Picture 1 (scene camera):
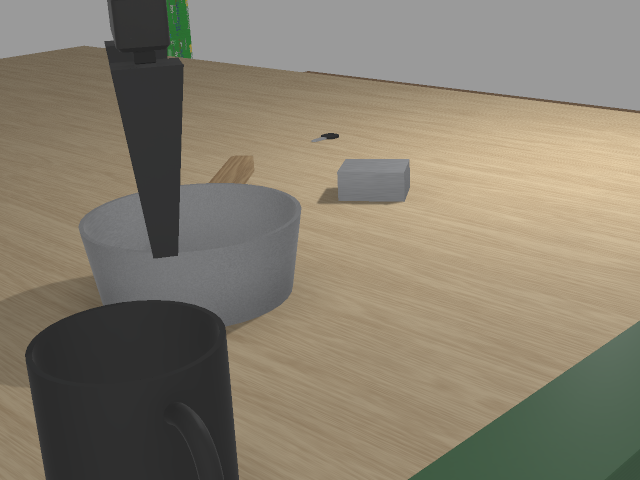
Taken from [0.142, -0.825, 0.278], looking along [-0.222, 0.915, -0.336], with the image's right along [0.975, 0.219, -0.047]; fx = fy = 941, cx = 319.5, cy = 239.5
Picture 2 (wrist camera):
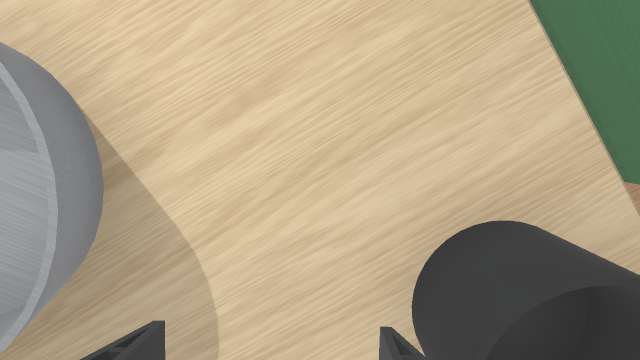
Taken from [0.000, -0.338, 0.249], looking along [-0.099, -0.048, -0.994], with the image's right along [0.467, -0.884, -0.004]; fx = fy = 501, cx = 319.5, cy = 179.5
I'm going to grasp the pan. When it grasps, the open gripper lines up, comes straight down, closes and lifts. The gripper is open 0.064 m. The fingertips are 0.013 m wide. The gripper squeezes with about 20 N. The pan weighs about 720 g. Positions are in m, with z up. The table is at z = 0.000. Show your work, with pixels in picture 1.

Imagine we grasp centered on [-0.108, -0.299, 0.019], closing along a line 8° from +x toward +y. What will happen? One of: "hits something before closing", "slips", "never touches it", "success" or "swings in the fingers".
Open fingertips: [98, 328] and [192, 328]
Their height above the table: 0.019 m
Way in: clear.
Between the pads: nothing. They close 0.018 m to the side of it.
Answer: never touches it
